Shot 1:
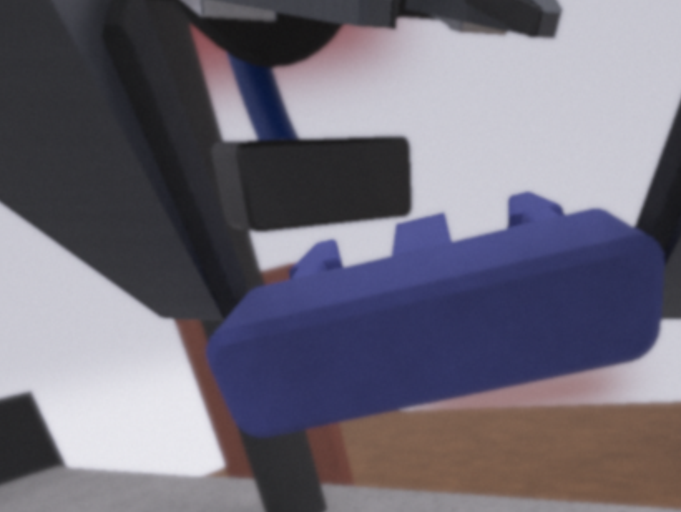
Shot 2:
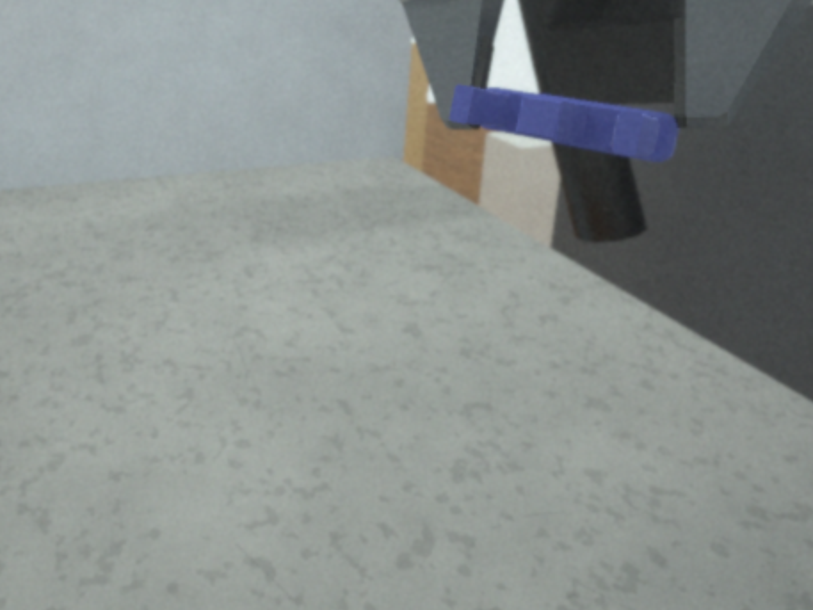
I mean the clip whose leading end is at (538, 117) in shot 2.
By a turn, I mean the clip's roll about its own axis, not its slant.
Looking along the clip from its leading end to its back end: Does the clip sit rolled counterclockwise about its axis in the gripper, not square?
no

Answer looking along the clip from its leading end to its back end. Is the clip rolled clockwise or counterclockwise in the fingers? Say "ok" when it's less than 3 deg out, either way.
clockwise

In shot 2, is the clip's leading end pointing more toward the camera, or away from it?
toward
